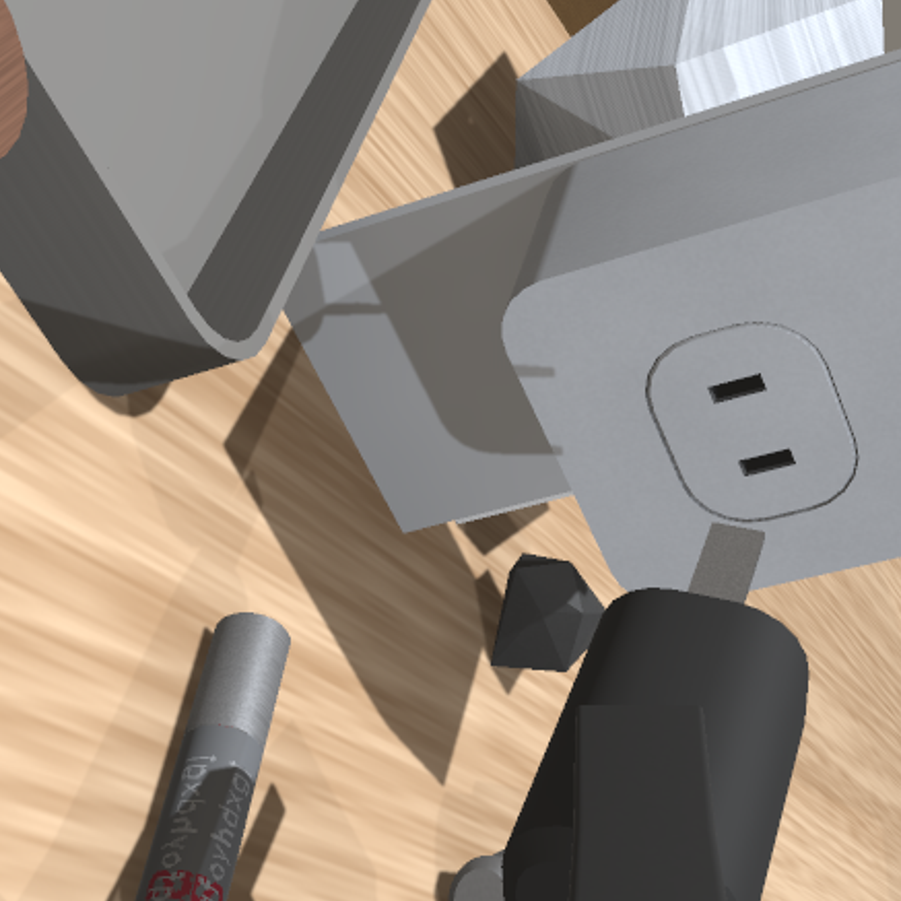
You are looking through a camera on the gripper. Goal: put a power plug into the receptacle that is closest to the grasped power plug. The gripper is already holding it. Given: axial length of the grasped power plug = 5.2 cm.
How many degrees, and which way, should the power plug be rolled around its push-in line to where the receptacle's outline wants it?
22° counterclockwise.
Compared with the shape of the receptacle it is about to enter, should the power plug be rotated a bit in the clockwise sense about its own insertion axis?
No
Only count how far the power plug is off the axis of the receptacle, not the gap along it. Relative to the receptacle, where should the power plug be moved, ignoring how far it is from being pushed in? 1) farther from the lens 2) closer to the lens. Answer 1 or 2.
1
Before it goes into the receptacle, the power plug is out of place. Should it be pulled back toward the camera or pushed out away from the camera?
Pushed out
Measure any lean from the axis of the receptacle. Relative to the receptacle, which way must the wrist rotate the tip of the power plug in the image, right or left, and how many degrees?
Left, 9 degrees
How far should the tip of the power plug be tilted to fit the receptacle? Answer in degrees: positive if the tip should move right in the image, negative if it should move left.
-9°
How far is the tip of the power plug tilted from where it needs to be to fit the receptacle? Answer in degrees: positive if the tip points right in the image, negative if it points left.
+9°
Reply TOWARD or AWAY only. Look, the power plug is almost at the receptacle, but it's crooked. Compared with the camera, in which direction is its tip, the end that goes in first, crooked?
TOWARD
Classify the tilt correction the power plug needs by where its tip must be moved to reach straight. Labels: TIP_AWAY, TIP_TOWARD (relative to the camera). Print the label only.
TIP_AWAY
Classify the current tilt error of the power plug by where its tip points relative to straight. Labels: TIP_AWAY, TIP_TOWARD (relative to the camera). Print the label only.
TIP_TOWARD
